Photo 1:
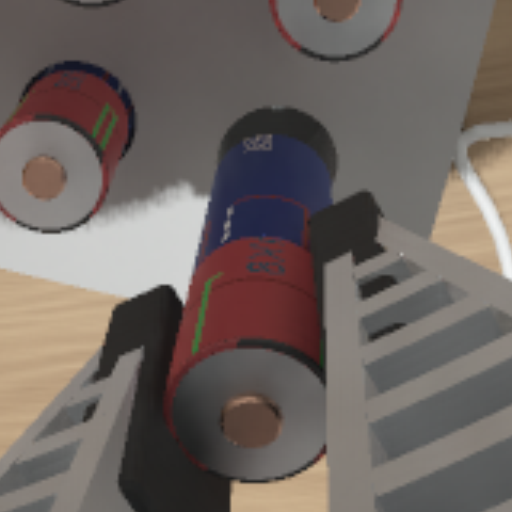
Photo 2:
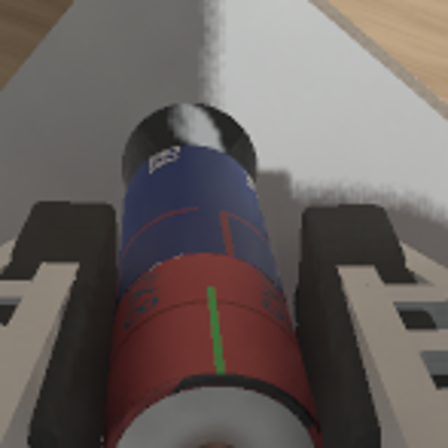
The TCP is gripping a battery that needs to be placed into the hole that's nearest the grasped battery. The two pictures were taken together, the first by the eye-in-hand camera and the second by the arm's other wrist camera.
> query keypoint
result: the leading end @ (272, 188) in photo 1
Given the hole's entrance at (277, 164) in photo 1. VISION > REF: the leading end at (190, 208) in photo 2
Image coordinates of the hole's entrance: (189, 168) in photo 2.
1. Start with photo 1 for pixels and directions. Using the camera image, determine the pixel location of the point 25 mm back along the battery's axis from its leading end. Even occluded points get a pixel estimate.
(264, 280)
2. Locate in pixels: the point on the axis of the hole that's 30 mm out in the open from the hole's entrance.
(281, 255)
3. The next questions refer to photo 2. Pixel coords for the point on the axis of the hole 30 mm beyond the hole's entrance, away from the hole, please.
(181, 271)
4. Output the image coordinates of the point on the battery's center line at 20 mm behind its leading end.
(197, 284)
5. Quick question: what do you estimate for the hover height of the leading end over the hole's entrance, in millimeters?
11.1
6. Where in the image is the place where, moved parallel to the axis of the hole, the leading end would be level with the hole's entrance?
(192, 175)
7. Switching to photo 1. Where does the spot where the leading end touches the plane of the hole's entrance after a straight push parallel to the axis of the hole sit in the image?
(271, 159)
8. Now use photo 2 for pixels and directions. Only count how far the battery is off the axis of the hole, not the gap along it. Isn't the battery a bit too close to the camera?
No
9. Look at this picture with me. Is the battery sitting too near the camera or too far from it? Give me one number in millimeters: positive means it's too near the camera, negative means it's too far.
-0.8 mm
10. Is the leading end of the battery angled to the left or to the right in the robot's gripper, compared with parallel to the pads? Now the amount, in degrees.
3° left
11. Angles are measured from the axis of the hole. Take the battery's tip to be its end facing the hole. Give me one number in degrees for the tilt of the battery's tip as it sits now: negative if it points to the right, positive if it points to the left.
+3°
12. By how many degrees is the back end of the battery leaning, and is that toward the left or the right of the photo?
3°, toward the right.
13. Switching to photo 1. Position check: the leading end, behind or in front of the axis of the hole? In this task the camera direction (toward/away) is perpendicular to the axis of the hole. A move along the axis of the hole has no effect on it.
In front
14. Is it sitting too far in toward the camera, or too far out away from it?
Too far in toward the camera
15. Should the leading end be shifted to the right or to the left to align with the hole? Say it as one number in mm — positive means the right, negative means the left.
+0.7
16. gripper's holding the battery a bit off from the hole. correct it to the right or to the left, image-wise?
to the right
